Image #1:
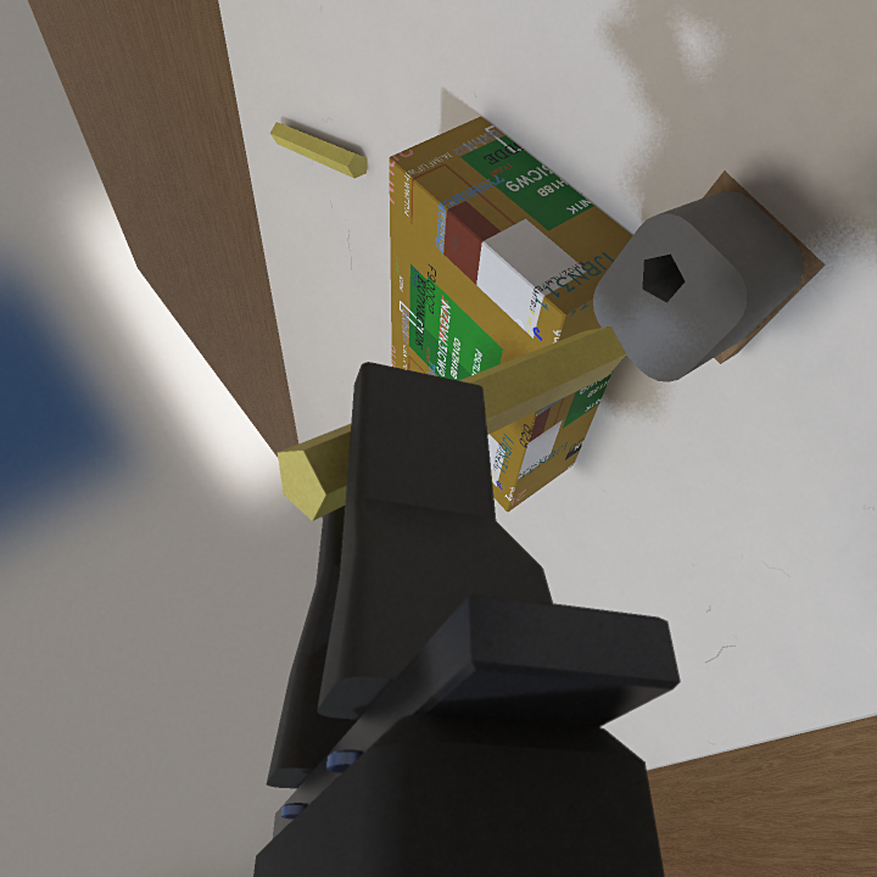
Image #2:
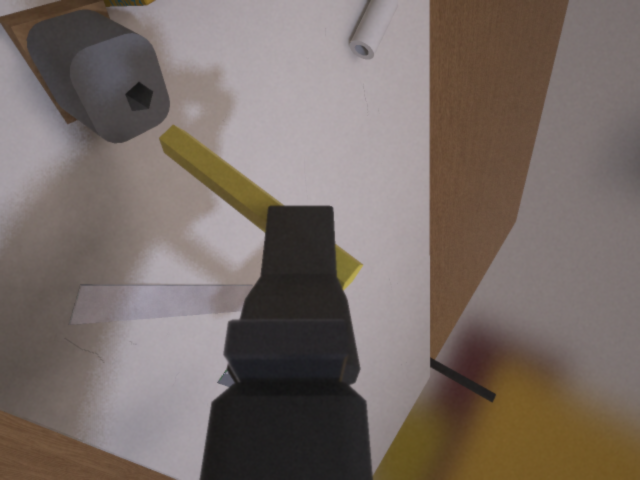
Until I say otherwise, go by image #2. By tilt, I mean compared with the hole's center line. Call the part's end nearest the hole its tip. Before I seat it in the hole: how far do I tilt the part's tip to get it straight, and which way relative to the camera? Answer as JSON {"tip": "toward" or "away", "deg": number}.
{"tip": "away", "deg": 5}
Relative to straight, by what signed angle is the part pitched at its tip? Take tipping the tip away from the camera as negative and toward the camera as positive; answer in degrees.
+5°
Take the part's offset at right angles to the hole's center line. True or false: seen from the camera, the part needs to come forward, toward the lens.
False
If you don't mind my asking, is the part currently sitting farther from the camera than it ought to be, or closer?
closer
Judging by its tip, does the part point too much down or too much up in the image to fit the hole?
up
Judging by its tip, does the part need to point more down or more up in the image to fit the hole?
down
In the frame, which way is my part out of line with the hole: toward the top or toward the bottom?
bottom
